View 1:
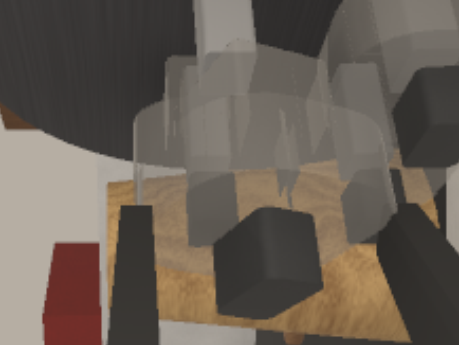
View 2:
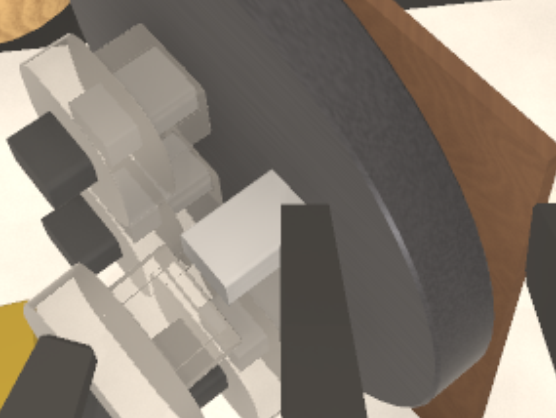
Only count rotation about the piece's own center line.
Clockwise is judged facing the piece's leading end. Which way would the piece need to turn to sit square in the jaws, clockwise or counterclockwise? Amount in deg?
22° clockwise
